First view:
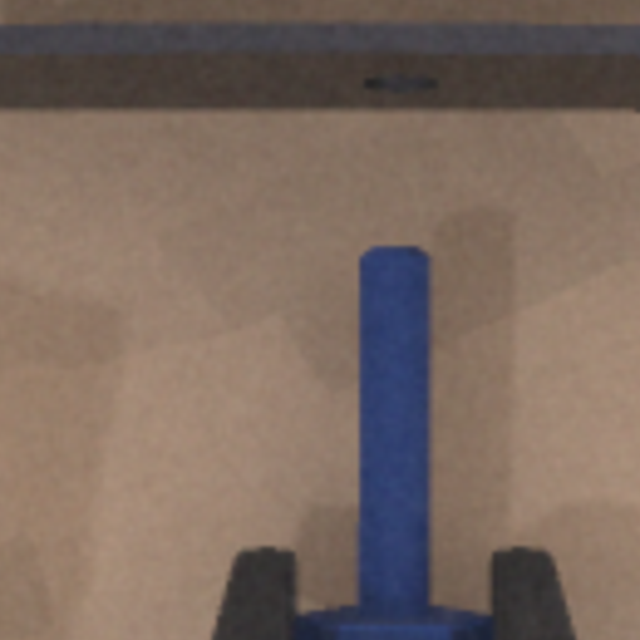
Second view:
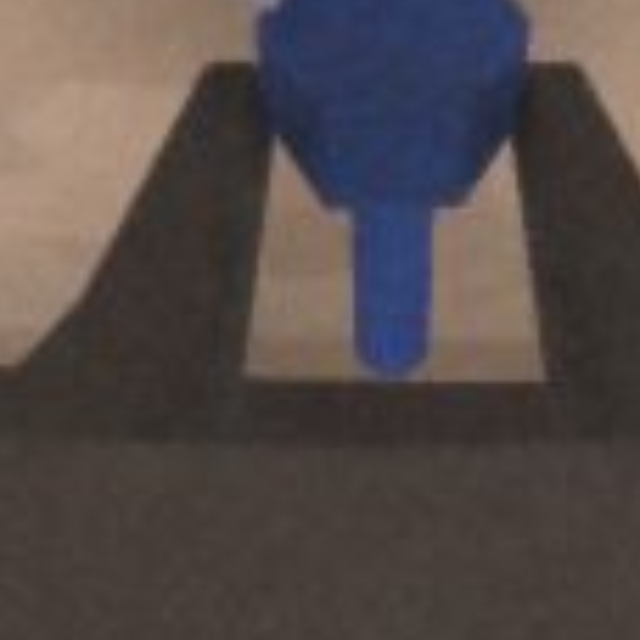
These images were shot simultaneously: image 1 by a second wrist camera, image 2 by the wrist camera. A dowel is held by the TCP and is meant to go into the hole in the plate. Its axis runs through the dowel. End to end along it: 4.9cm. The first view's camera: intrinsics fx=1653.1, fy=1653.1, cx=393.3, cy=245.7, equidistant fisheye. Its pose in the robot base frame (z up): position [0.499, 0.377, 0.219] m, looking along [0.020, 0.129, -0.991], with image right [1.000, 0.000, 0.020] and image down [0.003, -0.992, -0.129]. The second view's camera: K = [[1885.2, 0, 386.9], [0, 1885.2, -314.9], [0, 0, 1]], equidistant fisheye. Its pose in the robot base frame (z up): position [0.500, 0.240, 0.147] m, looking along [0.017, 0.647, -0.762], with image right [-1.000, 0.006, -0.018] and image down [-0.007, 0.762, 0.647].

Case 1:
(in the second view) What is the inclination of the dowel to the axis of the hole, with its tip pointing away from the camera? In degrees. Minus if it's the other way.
-1
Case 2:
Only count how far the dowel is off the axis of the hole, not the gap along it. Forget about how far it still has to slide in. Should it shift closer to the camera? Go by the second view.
Yes
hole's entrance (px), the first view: (400, 83)
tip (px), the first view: (395, 248)
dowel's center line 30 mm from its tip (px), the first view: (394, 554)
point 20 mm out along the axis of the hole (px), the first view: (400, 292)
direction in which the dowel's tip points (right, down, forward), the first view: [0.01, -0.99, 0.11]
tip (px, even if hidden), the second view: (391, 349)
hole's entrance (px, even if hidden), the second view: (388, 482)
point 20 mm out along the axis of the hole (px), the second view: (387, 389)
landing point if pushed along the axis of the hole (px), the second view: (392, 421)
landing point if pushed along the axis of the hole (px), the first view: (395, 99)
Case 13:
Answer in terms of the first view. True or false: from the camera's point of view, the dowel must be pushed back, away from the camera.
False
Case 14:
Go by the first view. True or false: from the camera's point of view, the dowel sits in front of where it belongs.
False
